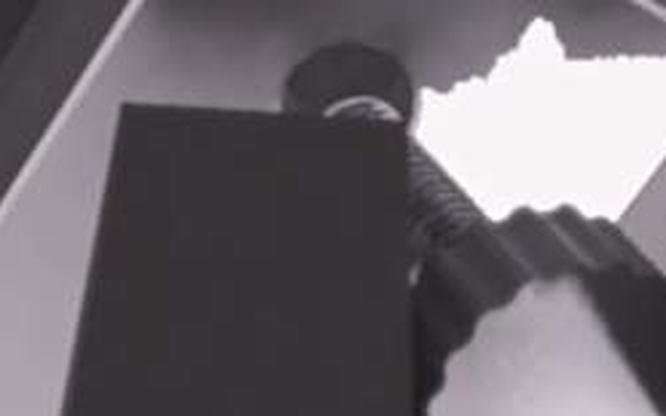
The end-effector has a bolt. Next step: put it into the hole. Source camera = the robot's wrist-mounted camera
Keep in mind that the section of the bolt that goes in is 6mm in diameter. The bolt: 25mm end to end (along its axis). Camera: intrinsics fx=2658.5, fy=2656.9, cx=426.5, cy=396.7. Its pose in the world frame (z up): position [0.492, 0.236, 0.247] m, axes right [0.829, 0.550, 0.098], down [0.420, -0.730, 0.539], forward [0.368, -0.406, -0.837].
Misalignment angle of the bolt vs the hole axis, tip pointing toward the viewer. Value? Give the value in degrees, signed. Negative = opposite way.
6
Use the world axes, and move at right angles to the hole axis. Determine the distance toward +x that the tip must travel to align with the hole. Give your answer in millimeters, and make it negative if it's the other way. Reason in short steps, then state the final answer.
Move to the right ≈ 0.2 mm, along [0.76, 0.66, 0.00]
Move away from the viewer ≈ -0.7 mm, along [0.66, -0.76, 0.00]
x: 0.2 × 0.76 + -0.7 × 0.66 = -0.3 mm
=> -0.3
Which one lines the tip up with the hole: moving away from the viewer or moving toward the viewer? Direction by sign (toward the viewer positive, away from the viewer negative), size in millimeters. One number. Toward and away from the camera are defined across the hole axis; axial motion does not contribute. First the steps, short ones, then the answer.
Tip at [351, 144], hole at [348, 107]
Gap along the axis ≈ 2.8 mm
Pushed straight in, it lands at [347, 120]
Its miss has a component of 12.1 px away from the viewer
Scale that way ≈ 16.63 px/mm
Offset = 12.1 / 16.63 = 0.7 mm
=> 0.7
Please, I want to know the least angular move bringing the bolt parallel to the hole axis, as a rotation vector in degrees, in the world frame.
[8, -18, 0]
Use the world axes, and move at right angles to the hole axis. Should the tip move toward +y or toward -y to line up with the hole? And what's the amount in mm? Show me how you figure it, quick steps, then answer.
Move to the right ≈ 0.2 mm, along [0.76, 0.66, 0.00]
Move away from the viewer ≈ -0.7 mm, along [0.66, -0.76, 0.00]
y: 0.2 × 0.66 + -0.7 × -0.76 = 0.7 mm
=> +y, 0.7 mm
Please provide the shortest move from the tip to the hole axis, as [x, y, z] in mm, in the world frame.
[-0.3, 0.7, 0.0]
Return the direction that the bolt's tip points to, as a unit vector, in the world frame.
[-0.30, -0.14, -0.94]
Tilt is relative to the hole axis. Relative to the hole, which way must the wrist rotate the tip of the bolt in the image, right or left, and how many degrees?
Right, 19 degrees
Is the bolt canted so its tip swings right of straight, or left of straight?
Left
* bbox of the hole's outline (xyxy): [281, 46, 415, 167]
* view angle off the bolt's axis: 37 degrees
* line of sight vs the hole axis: 27 degrees
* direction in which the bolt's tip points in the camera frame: [-0.42, -0.53, 0.73]
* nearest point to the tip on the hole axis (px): [352, 131]
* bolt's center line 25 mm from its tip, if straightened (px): [392, 398]
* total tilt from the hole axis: 19 degrees
